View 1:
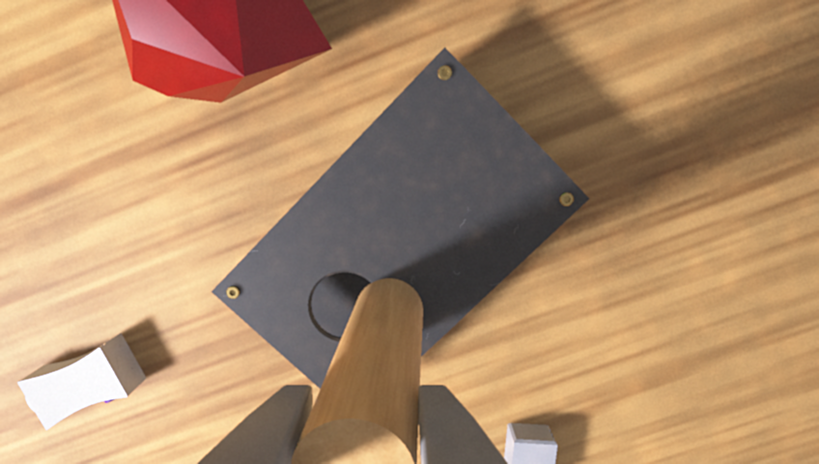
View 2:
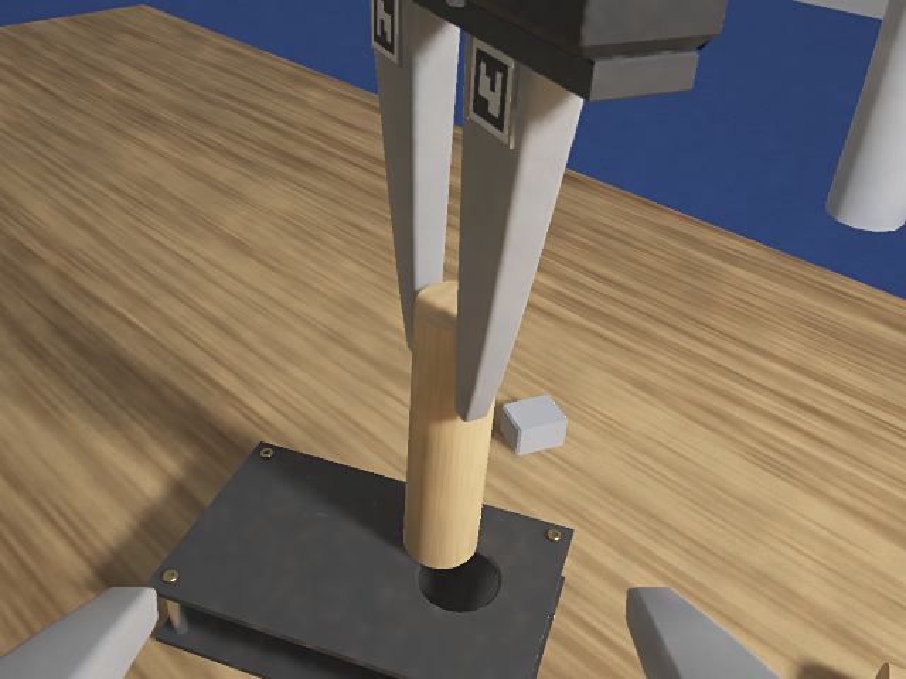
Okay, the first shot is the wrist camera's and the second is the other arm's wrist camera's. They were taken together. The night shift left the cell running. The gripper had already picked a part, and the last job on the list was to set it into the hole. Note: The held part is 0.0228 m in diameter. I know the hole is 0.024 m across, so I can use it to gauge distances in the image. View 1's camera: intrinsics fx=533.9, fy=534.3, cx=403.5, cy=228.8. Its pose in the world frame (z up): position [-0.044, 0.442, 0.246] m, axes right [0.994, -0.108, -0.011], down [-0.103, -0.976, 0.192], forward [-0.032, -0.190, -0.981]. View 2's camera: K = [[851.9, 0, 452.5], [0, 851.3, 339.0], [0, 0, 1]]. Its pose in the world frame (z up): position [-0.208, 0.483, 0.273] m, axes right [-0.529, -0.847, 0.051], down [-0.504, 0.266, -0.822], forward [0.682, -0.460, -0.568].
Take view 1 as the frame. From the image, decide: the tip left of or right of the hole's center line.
right
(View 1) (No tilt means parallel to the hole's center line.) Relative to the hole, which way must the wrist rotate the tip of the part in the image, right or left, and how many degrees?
Left, 2 degrees
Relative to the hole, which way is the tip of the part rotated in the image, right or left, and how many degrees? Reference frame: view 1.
Right, 2 degrees
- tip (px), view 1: (389, 310)
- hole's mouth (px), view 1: (345, 306)
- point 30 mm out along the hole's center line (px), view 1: (333, 342)
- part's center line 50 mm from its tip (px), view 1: (374, 379)
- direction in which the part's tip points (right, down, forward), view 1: [0.05, -0.19, 0.98]
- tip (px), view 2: (440, 538)
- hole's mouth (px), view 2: (458, 576)
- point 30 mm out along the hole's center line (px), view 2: (464, 504)
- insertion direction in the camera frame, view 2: [-0.05, 0.82, 0.57]
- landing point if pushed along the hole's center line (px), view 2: (440, 540)
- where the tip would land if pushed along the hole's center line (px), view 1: (389, 310)
